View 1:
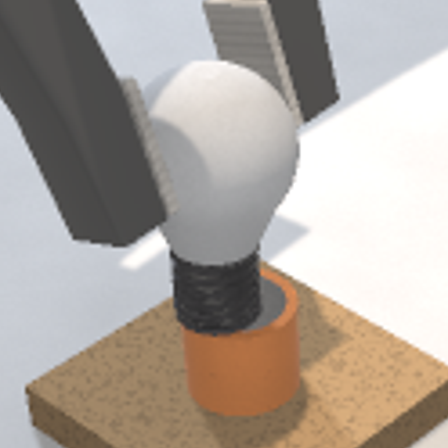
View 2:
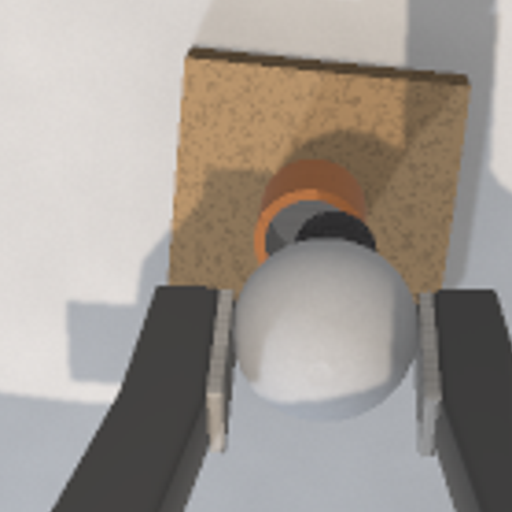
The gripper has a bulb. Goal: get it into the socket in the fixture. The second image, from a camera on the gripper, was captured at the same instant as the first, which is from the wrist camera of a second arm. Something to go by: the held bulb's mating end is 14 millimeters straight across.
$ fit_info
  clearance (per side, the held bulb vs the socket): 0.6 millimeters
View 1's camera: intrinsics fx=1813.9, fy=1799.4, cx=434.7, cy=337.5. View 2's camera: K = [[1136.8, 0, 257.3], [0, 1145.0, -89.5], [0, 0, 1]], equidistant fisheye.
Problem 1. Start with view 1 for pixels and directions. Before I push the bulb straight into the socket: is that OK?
No. Move the bulb 3.4 mm right and 2.5 mm away from the camera. Then push it straight in.
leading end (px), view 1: [217, 311]
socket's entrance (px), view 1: [238, 302]
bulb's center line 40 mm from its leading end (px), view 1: [207, 91]
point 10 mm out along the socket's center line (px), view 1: [235, 252]
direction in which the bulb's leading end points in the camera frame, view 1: [-0.04, 0.79, 0.61]
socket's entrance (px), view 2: [310, 242]
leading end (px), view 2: [335, 248]
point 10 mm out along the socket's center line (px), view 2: [308, 266]
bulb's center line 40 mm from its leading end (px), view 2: [321, 363]
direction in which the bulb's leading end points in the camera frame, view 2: [0.11, -0.10, 0.99]
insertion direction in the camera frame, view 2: [0.08, -0.10, 0.99]
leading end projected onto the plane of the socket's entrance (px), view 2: [335, 247]
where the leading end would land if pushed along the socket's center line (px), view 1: [217, 313]
